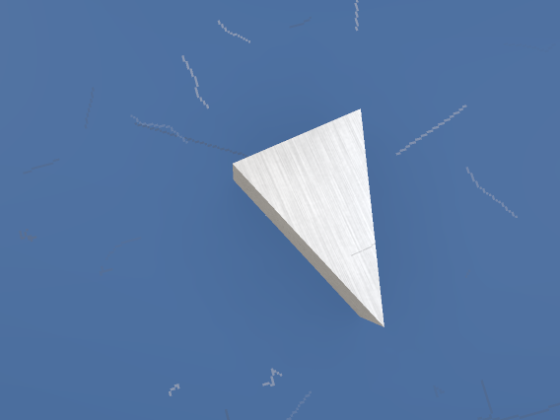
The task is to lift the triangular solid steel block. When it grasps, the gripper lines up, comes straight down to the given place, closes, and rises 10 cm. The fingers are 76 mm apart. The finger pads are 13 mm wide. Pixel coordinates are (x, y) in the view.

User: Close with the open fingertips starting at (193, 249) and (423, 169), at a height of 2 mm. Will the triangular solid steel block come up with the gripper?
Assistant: Yes
